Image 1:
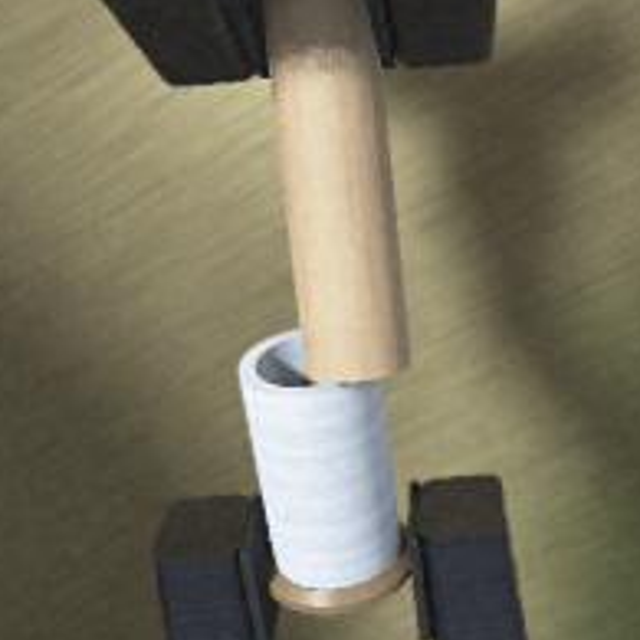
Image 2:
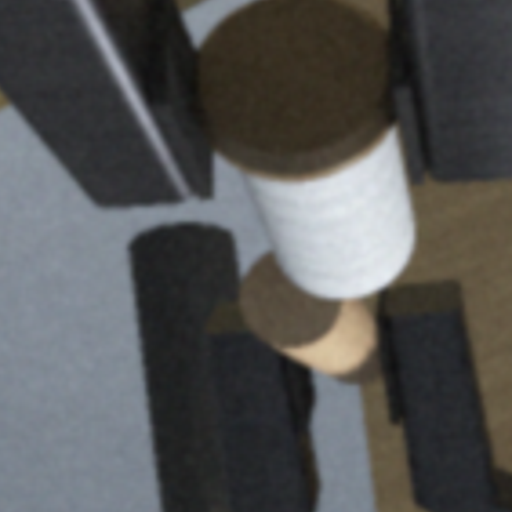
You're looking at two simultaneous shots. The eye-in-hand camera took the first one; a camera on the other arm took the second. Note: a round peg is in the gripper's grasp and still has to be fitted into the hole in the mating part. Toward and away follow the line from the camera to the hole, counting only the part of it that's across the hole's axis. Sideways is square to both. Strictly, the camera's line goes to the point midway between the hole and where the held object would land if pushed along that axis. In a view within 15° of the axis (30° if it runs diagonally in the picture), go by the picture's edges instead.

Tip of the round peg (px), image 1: [359, 368]
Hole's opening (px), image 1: [308, 359]
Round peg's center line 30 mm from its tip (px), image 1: [322, 42]
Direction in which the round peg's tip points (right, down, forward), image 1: [0.08, 0.97, 0.21]
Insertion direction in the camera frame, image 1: [0.05, 0.87, 0.48]
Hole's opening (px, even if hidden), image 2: [343, 233]
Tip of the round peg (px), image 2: [291, 297]
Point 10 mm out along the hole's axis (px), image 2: [357, 278]
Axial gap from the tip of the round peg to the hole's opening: 2 mm
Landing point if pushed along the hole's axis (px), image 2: [288, 290]
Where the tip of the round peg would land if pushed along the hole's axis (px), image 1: [361, 384]
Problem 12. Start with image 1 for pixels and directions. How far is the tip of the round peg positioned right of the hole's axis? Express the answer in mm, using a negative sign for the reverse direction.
5
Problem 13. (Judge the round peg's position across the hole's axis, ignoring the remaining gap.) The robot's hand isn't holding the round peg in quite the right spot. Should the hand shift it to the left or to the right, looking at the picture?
It should shift it to the left.
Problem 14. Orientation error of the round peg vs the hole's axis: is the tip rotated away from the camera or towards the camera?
Towards
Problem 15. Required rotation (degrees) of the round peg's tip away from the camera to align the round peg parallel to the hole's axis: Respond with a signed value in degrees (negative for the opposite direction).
16
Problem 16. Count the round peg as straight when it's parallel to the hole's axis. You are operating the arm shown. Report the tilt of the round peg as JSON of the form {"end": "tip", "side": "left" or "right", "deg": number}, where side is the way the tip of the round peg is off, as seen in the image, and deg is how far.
{"end": "tip", "side": "left", "deg": 2}
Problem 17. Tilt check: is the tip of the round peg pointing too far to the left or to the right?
left
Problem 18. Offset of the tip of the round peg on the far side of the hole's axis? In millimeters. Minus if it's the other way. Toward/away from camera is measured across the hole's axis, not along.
-6
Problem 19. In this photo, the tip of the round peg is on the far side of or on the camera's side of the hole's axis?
Camera's side
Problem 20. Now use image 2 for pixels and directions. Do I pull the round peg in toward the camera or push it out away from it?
Push it out away from the camera, 4 mm.
